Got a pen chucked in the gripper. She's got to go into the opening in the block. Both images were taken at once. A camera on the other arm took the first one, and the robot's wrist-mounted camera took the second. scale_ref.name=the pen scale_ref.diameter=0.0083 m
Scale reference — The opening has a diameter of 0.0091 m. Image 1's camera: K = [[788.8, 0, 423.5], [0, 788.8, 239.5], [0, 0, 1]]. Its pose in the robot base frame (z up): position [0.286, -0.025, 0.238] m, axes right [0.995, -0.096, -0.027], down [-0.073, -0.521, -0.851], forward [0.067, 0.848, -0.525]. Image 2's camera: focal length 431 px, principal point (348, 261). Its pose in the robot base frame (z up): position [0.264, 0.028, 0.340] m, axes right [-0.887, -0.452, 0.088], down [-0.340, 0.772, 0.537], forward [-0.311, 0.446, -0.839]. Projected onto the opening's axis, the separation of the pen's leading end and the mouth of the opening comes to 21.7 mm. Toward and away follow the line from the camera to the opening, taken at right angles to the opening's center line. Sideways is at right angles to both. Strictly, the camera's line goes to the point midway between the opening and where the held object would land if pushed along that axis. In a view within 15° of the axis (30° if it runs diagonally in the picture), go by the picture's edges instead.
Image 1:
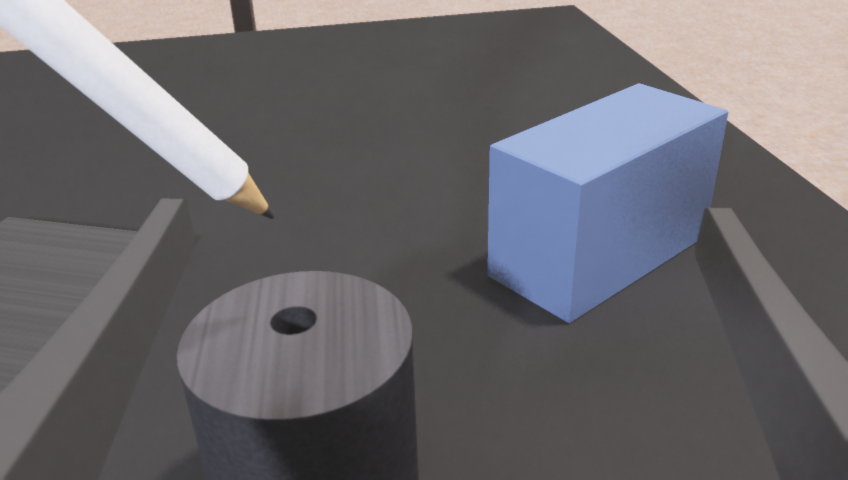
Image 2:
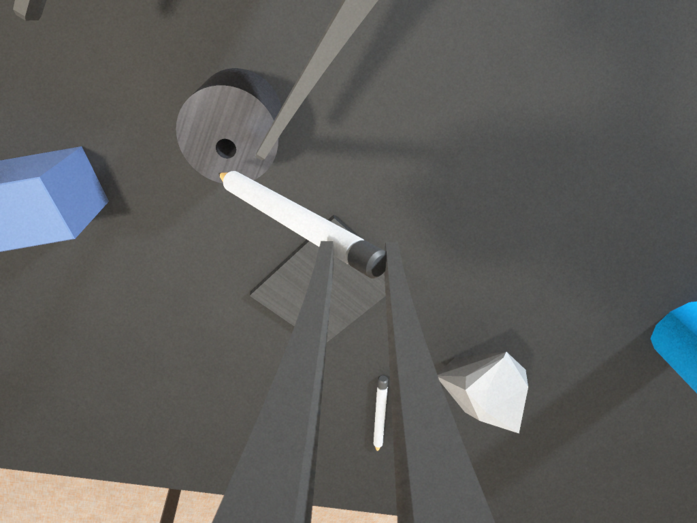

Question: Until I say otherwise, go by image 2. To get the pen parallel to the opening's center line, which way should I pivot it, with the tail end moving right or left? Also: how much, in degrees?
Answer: Left, 29°
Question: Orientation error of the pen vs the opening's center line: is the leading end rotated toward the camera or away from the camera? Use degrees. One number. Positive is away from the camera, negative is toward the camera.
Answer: 21
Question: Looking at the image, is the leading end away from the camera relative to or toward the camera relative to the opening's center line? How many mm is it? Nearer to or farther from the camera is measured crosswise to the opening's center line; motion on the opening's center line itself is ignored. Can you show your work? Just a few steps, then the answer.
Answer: Image 2: leading end at (219, 173), opening at (226, 148)
Image 1: leading end at (272, 217), opening at (293, 320)
Let g be the gap along the axis, d the offset away from image 2's camera, and s the offset to the right in image 2
s ≈ 1.7 mm
In image 2 it looks 10.4 mm out along the axis: 0.35 g + 0.94 d - 0.01 s = 10.4
In image 1 it looks 19.4 mm out along the axis: 0.8 g + 0.58 d + 0.12 s = 19.4
Solving: g = 21.9 mm, d = 2.9 mm
Answer: Away, 2.9 mm
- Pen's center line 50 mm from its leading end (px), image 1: (49, 27)
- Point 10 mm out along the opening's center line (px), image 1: (287, 278)
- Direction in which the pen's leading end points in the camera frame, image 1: [0.49, 0.51, 0.70]
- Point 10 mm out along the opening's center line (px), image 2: (222, 156)
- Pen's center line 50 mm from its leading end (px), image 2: (285, 211)
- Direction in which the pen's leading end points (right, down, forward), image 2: [-0.64, -0.39, 0.66]
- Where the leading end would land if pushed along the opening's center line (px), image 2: (227, 156)
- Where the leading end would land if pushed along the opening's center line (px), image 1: (286, 311)
